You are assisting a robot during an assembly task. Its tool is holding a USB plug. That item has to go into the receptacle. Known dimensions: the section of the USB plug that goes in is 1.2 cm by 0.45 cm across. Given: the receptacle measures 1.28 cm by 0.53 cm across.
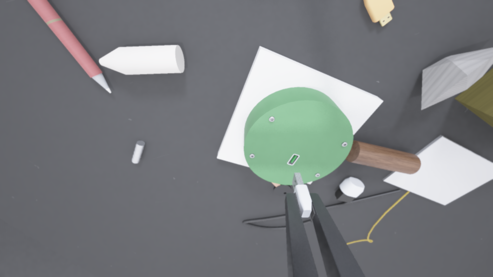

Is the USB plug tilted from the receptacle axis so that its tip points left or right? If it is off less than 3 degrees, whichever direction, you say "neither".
neither

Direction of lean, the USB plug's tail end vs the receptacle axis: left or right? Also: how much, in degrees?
right, 1 degree

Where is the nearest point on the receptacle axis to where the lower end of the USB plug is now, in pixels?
(302,190)

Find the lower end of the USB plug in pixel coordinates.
(295,177)

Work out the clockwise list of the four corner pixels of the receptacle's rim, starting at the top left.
(294,154), (298,155), (292,164), (287,163)

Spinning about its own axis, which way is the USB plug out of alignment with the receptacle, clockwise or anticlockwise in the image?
It's out anticlockwise.

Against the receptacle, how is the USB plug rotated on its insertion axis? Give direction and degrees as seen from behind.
Anticlockwise 21°

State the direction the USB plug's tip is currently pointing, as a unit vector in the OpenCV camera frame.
[-0.02, -0.62, 0.79]

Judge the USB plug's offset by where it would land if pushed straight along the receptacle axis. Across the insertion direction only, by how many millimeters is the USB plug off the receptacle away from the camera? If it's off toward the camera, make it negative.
-16.6 mm

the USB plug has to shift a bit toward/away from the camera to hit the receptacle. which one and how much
away, 16.6 mm

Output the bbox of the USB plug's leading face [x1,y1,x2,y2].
[291, 172, 300, 182]

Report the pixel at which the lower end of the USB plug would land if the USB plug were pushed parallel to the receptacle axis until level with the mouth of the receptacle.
(287,147)

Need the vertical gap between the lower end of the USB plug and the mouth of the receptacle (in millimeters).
36.8 mm

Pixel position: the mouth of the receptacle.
(293,159)

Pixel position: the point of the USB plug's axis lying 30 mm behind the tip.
(306,213)

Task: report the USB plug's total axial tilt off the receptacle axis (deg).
2 degrees
